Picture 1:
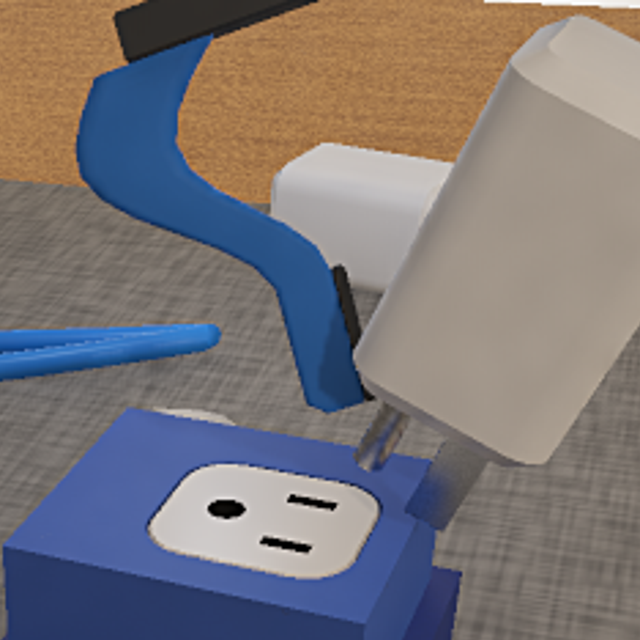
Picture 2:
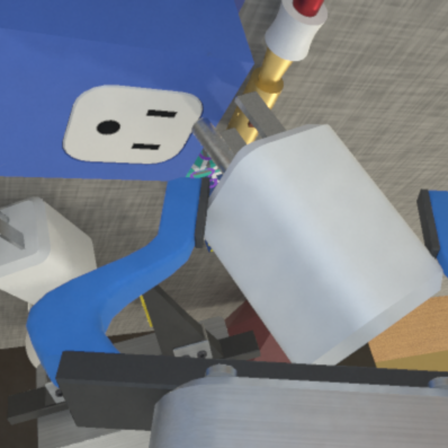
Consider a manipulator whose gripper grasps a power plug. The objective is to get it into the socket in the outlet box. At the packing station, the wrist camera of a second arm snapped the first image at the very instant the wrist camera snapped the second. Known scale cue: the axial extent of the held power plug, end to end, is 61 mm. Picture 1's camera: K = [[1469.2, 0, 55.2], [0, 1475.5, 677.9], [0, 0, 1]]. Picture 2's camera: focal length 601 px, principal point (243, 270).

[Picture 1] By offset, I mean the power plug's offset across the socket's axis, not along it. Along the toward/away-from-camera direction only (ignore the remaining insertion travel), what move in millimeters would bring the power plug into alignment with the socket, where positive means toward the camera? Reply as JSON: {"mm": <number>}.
{"mm": 6.2}
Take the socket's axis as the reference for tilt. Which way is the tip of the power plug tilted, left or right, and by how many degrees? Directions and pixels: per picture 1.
Left, 21.3 degrees
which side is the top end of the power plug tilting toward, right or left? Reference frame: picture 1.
right
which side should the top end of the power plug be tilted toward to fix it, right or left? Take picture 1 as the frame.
left
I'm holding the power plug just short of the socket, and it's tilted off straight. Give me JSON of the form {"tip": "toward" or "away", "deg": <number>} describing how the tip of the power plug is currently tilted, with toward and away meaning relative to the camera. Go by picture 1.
{"tip": "away", "deg": 2.3}
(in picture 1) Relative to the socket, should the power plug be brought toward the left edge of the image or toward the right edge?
It should be brought toward the left edge.
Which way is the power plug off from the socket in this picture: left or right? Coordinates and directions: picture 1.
right
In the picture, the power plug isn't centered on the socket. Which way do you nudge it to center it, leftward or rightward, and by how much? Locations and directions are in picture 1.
Leftward, 19.0 mm
